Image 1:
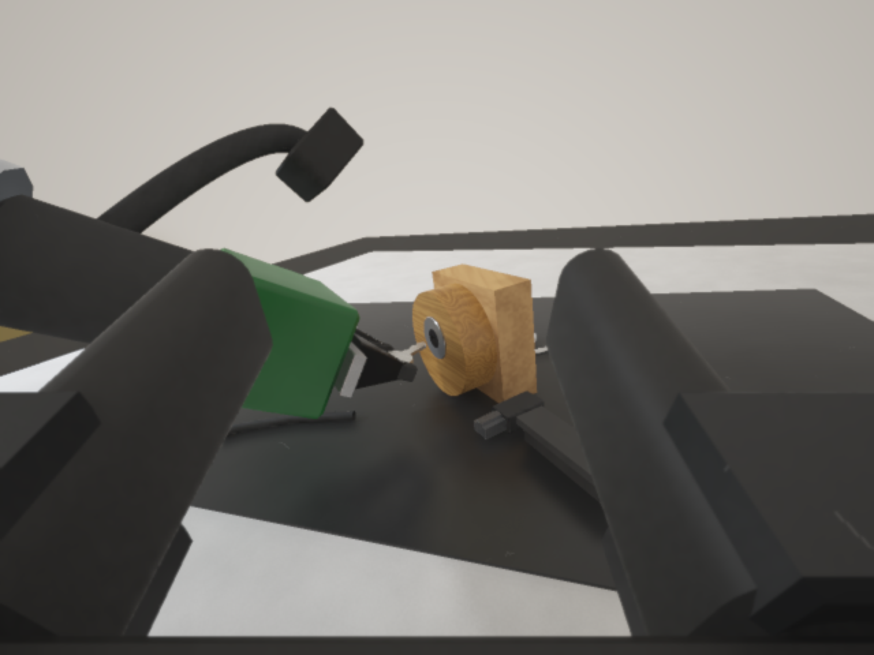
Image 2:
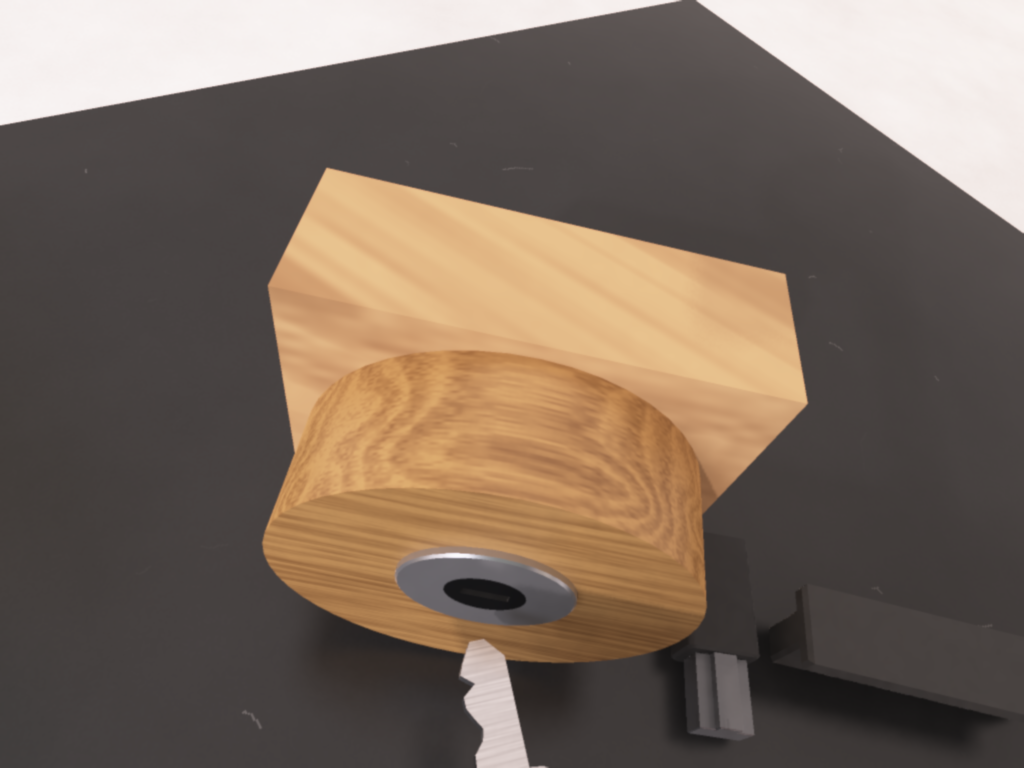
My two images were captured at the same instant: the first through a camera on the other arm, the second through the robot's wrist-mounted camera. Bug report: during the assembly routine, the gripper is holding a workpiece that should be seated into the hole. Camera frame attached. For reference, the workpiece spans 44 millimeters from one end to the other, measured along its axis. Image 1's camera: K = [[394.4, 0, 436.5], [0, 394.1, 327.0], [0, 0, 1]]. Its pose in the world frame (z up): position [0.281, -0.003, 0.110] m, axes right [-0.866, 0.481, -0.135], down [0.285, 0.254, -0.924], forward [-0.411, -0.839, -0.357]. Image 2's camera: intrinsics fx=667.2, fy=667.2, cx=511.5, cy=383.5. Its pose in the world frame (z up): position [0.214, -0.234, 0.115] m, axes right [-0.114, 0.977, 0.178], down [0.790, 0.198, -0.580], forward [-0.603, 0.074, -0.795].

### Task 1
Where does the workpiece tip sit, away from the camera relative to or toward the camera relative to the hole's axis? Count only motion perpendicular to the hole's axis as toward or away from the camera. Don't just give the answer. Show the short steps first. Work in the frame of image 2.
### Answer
Image 2: tip at [475, 642], hole at [484, 594]
Image 1: tip at [424, 343], hole at [433, 338]
Let g be the gap along the axis, d the offset away from image 2's camera, and s the offset to the right in image 2
s ≈ -0.3 mm
In image 2 it looks 7.2 mm out along the axis: 0.94 g + 0.33 d = 7.2
In image 1 it looks 1.3 mm across the axis (down is positive): 0.94 d + 0.33 s = 1.3
Solving: g = 7.1 mm, d = 1.5 mm
Final answer: Away

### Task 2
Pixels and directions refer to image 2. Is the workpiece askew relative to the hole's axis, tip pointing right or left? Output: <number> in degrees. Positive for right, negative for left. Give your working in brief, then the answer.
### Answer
Tip at [475, 642]
10 mm back along its center line: [489, 711]
If it were straight, that would be at [464, 711]
The difference has a component of 24.4 px right
At about 6.76 px/mm, that's 24.4 / 6.76 = 3.6 mm
Its back end leans asin(3.6 / 10) = 21° that way, so its tip points left
Final answer: -21
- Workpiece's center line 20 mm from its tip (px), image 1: [403, 355]
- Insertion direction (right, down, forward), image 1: [0.87, -0.28, 0.40]
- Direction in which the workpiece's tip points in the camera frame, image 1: [0.64, -0.35, 0.68]
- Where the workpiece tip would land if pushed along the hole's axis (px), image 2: [482, 597]
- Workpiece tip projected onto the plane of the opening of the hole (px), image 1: [433, 340]

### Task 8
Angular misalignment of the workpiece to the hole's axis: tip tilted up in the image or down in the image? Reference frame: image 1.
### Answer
Up
